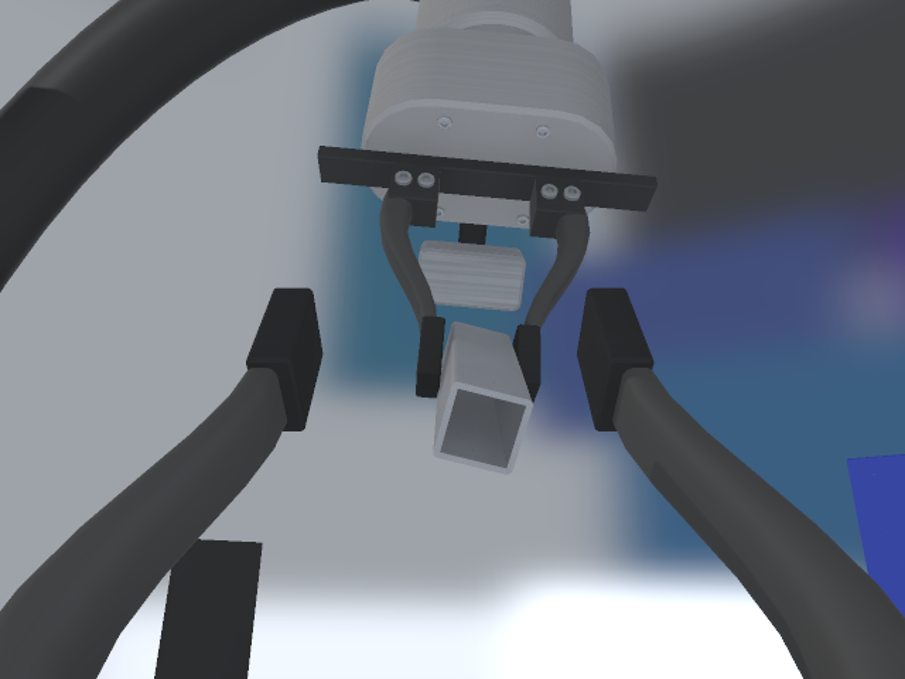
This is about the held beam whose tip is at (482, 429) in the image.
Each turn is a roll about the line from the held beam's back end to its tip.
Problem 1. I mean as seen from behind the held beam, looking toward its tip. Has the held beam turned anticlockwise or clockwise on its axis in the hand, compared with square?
anticlockwise

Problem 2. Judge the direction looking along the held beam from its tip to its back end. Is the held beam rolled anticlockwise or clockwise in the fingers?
clockwise

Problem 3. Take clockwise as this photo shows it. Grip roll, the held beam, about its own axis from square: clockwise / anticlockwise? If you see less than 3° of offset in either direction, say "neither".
clockwise
